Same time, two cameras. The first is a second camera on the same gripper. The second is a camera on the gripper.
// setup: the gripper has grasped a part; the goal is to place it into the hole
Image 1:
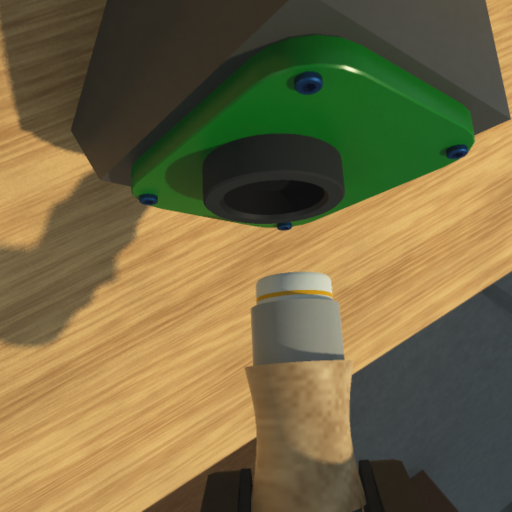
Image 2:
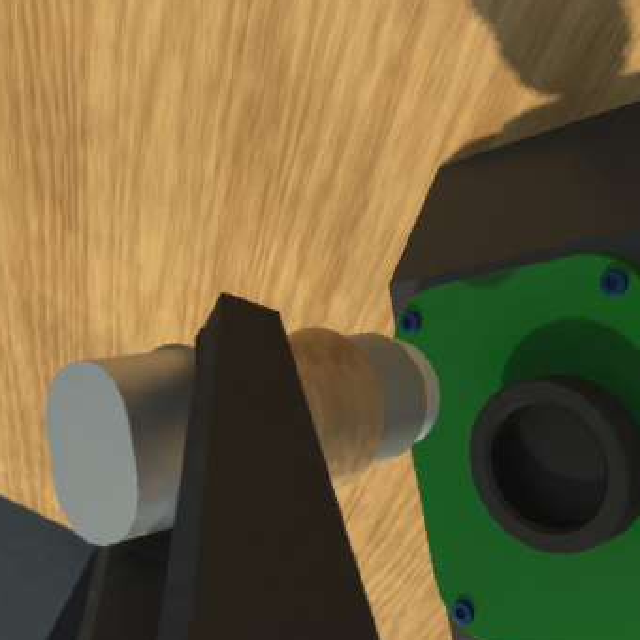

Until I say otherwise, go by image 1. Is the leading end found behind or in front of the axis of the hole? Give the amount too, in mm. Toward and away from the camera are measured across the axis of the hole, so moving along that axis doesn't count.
21.9 mm behind
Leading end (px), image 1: [293, 280]
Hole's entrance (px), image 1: [274, 202]
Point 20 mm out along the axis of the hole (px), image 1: [281, 305]
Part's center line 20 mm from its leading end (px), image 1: [299, 370]
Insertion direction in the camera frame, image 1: [-0.07, -0.96, 0.27]
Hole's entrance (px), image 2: [543, 466]
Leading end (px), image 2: [396, 391]
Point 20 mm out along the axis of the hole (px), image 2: [467, 489]
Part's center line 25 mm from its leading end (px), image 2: [290, 412]
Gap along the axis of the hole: 11.0 mm
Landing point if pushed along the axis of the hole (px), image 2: [438, 383]
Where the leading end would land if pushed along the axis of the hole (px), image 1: [289, 234]
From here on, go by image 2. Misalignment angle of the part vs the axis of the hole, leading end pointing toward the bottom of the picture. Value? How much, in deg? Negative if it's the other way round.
-1
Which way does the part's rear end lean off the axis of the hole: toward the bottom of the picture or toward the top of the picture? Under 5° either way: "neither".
neither
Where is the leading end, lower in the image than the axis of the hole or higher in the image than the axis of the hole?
Higher
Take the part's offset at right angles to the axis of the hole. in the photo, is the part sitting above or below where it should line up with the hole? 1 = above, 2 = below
1
